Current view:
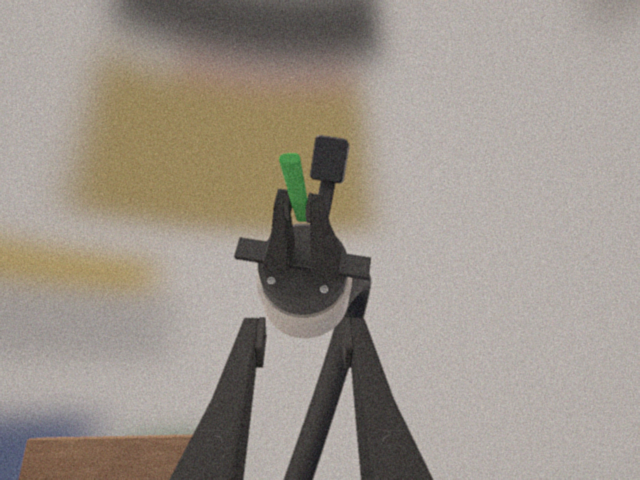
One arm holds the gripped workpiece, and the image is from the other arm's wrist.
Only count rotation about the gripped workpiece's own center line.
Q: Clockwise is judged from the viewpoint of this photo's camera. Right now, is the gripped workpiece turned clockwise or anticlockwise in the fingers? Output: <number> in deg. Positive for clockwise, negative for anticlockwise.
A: -11.2

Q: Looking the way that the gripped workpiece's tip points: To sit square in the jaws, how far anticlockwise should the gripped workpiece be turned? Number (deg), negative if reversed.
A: 11.2

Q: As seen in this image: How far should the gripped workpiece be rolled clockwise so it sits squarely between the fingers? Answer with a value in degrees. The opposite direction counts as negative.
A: 11.2

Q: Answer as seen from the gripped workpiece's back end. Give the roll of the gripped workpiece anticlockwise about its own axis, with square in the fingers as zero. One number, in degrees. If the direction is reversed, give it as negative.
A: -11.2
